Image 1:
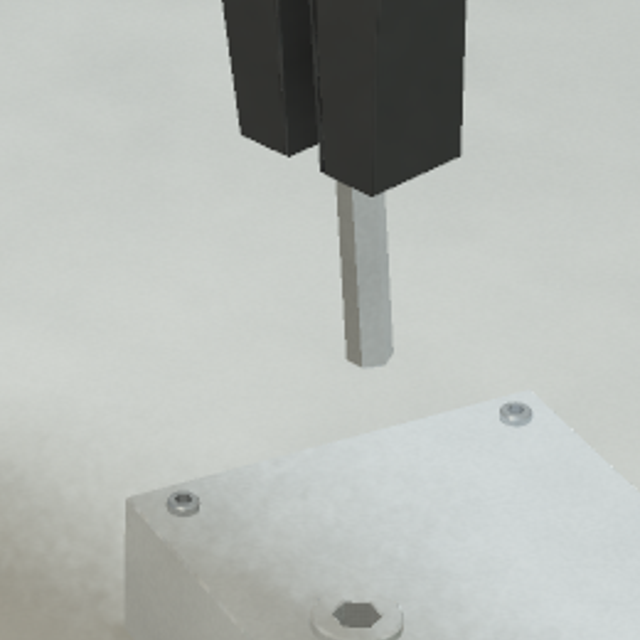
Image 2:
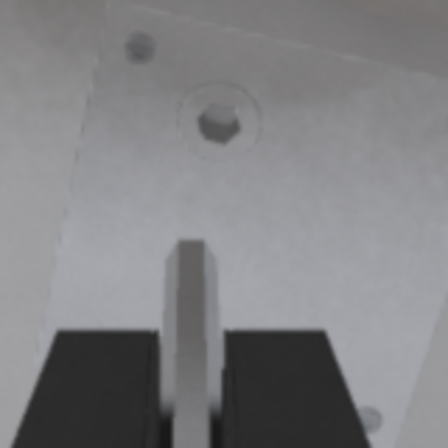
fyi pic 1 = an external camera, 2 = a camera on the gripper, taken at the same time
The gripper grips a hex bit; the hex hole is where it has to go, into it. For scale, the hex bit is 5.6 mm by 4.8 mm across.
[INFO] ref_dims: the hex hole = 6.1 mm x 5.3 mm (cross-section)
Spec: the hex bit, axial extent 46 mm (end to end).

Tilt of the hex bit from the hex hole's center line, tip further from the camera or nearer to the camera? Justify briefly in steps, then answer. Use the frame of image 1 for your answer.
Tip at (370, 358)
20 mm back along its center line: (361, 207)
If it were straight, that would be at (377, 210)
The difference has a component of 3.0 px further from the camera
At about 4.42 px/mm, that's 3.0 / 4.42 = 0.7 mm
Its rear end leans asin(0.7 / 20) = 2° that way, so its tip points nearer to the camera
=> nearer
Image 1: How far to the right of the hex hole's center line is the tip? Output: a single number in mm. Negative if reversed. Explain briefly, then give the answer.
Tip at (370, 358), hex hole at (356, 613)
Gap along the axis ≈ 37.2 mm
Pushed straight in, it lands at (357, 616)
Its miss has a component of 0.7 px to the right
Scale that way ≈ 8.3 px/mm
Offset = 0.7 / 8.3 = 0.1 mm
=> 0.1
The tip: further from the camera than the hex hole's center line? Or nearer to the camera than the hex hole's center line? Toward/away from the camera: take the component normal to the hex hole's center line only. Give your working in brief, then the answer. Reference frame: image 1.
Image 1: tip at (370, 358), hex hole at (356, 613)
Image 2: tip at (191, 259), hex hole at (218, 125)
Let g be the gap along the axis, d the offset away from image 1's camera, and s the offset to the right in image 1
s ≈ 0.1 mm
In image 1 it looks 29.8 mm out along the axis: 0.81 g + 0.58 d = 29.8
In image 2 it looks -0.6 mm across the axis (right is positive): 0.82 d - 0.57 s = -0.6
Solving: g = 37.3 mm, d = -0.7 mm
=> nearer
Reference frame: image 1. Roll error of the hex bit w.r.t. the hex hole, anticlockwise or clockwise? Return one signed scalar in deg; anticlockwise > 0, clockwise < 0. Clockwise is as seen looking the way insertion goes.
12
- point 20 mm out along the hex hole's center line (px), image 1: (363, 477)
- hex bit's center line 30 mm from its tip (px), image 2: (191, 419)
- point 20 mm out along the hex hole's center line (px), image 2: (207, 191)
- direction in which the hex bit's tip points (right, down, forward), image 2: [0.00, -0.33, 0.95]
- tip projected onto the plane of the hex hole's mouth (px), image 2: (215, 122)
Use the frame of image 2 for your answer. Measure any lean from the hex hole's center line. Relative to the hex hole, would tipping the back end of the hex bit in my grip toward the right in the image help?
No
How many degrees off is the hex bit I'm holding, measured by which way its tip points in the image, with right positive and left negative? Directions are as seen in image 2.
-5°
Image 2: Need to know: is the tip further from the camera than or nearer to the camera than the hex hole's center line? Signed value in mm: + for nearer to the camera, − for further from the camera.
0.3
